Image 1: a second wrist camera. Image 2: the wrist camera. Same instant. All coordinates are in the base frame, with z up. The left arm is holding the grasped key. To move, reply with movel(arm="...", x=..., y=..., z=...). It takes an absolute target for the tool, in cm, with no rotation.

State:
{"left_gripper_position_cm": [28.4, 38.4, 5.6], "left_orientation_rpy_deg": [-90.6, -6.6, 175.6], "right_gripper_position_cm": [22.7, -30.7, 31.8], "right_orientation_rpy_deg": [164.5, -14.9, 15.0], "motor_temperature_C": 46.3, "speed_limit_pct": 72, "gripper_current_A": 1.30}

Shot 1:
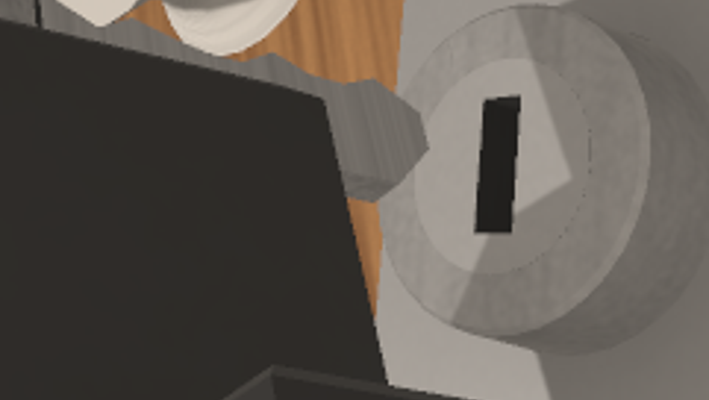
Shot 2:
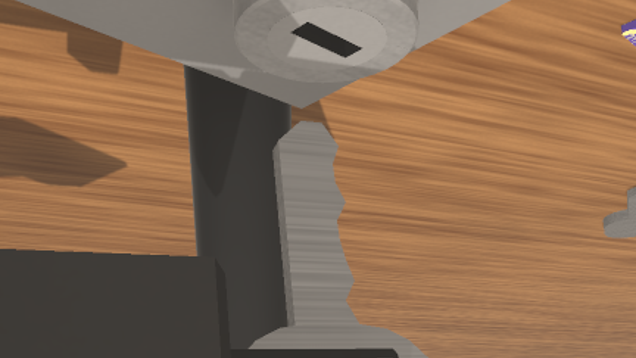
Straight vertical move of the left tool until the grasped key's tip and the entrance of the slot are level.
movel(arm="left", x=28.4, y=38.4, z=4.5)

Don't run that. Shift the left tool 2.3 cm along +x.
movel(arm="left", x=30.7, y=38.4, z=5.6)
